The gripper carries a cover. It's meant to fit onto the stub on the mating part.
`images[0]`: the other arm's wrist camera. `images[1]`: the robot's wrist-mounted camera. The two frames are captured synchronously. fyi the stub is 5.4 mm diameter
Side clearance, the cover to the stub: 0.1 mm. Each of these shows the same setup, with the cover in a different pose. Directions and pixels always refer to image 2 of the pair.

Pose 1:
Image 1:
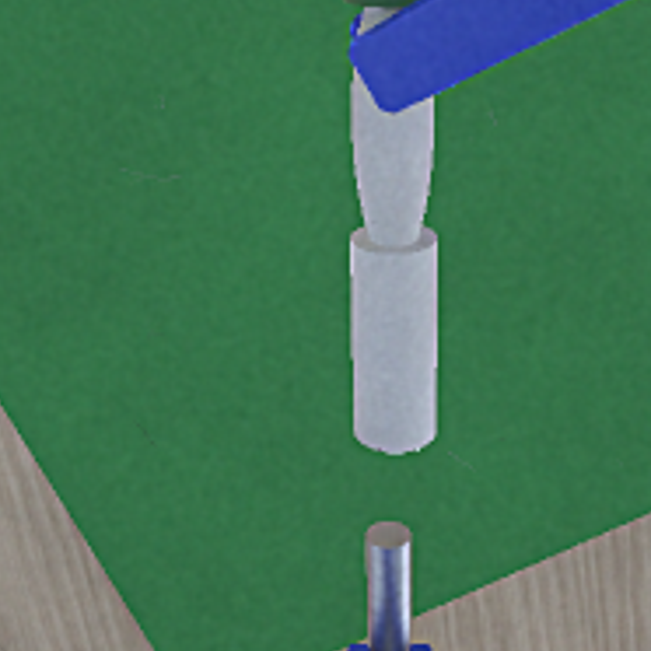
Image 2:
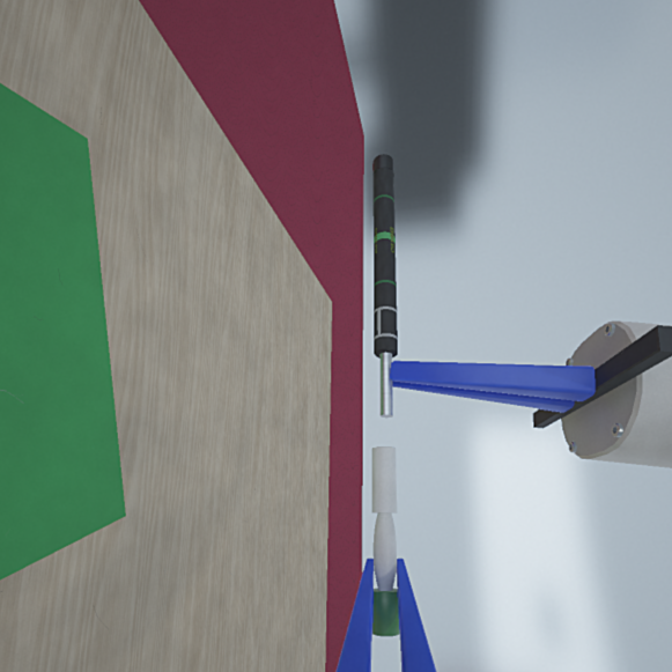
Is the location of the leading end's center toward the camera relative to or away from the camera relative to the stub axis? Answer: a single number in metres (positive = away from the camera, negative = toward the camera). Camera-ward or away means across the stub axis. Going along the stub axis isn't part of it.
-0.001
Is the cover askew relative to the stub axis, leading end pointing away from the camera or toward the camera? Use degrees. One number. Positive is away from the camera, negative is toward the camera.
0.0
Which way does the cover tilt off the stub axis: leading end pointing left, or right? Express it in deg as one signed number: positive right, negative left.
0.0
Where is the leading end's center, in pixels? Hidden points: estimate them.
(383, 448)
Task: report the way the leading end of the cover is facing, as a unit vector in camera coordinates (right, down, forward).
[0.00, -0.95, 0.30]

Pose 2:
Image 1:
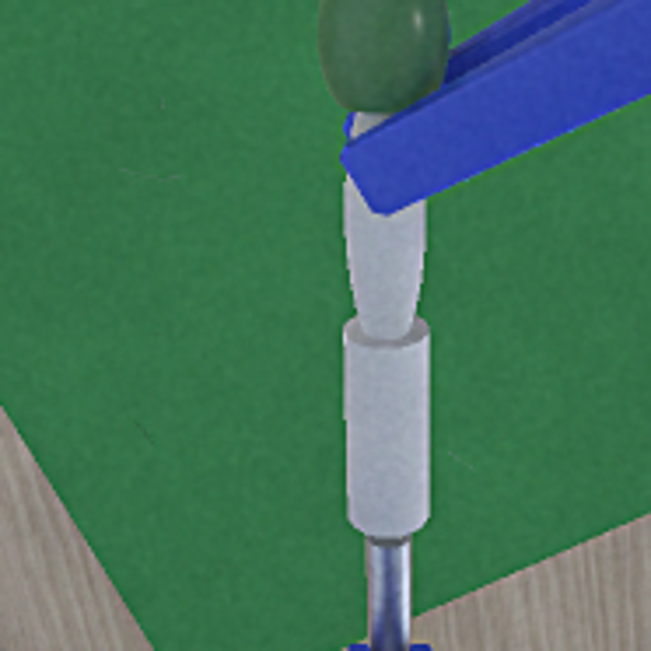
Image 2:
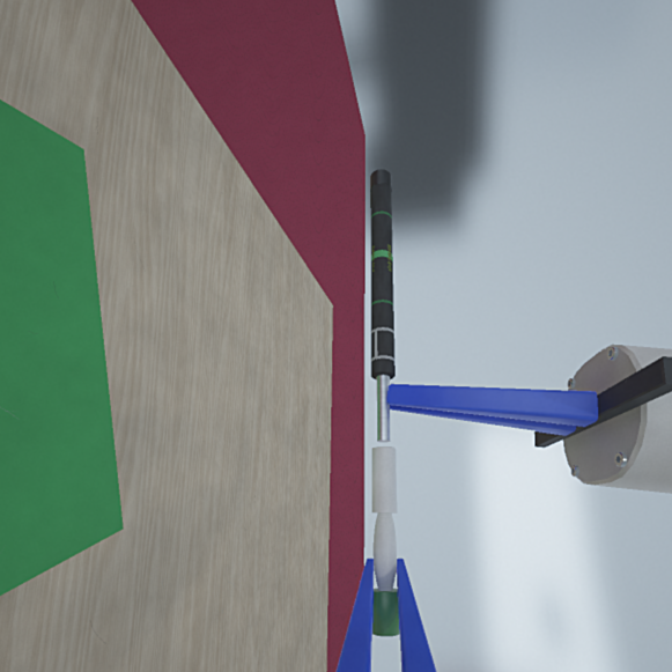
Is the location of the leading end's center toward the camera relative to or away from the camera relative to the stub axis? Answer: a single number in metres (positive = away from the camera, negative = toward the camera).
0.000
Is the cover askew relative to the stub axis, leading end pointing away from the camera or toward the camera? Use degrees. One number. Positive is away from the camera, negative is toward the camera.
0.0
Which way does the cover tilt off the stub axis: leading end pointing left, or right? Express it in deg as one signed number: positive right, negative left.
0.0
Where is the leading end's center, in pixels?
(383, 448)
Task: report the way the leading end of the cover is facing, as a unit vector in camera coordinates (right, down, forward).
[0.00, -0.95, 0.30]

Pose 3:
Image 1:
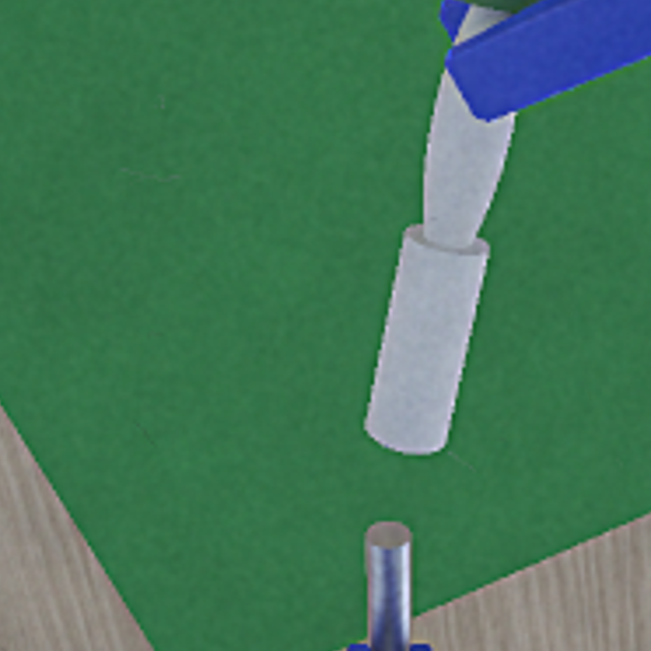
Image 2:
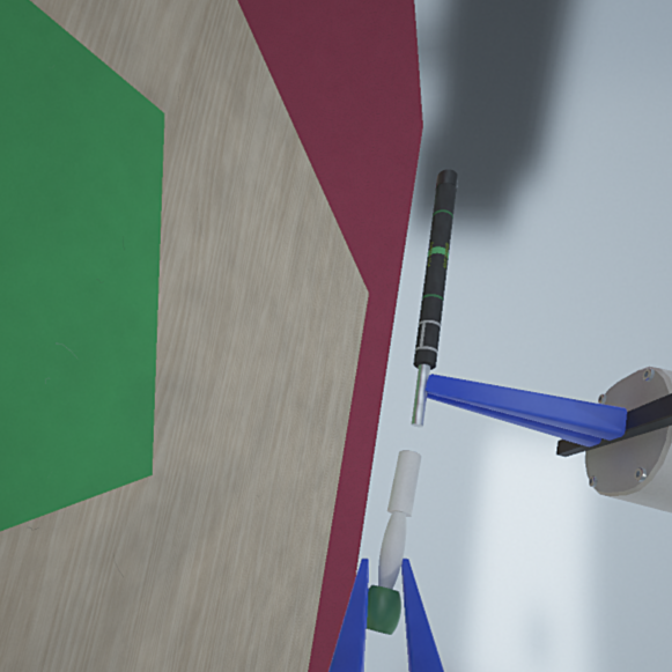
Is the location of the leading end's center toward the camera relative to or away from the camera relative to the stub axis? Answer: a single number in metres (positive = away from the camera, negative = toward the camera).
-0.002
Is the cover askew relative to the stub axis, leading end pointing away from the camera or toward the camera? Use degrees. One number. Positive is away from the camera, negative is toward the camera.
11.5
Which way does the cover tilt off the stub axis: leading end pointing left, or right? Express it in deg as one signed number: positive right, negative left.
3.2
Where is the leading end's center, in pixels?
(410, 454)
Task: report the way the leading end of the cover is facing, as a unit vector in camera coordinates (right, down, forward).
[0.22, -0.87, 0.45]
